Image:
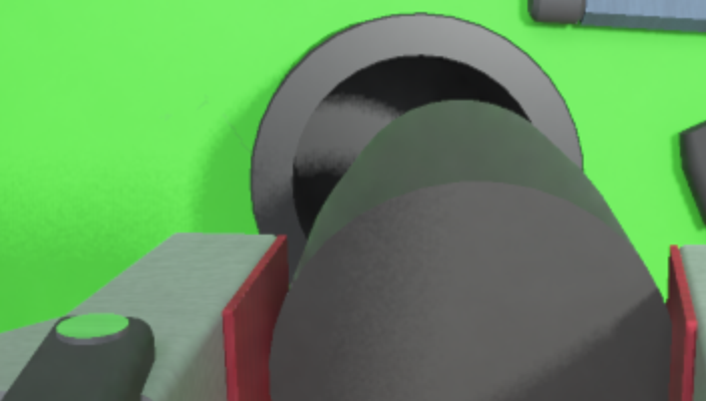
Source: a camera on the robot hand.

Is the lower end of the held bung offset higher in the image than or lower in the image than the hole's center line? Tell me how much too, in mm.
lower, 1.4 mm

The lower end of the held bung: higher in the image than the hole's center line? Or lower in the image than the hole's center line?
lower

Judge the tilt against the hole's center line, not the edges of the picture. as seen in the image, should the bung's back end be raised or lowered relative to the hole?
it should be raised.

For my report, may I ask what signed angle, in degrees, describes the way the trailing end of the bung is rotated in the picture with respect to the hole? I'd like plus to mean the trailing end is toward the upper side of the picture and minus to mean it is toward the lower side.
-10°

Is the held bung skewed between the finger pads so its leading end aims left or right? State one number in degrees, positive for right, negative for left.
-6

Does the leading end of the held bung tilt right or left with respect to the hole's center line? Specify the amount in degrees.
right, 5°

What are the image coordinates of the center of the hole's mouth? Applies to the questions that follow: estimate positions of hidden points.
[420, 182]

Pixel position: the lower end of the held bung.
[460, 212]

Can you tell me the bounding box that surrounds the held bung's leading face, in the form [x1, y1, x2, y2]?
[344, 100, 574, 319]

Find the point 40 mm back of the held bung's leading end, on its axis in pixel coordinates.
[472, 349]

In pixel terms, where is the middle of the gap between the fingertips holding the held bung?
[477, 332]

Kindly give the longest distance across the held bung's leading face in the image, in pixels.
230 px

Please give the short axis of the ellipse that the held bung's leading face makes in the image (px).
217 px

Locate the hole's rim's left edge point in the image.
[292, 185]

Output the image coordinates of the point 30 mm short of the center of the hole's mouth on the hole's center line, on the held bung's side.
[444, 212]

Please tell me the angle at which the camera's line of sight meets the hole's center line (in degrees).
8°

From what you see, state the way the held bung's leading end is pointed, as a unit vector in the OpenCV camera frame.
[-0.08, -0.33, 0.94]

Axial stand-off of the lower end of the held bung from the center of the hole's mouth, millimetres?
Can't tell exactly when looking along the axis: probably 15 to 33 mm. A look from the side would help.

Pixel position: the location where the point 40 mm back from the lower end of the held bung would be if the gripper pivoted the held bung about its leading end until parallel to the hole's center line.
[511, 273]

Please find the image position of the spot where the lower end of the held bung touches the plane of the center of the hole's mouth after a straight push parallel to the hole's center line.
[442, 192]
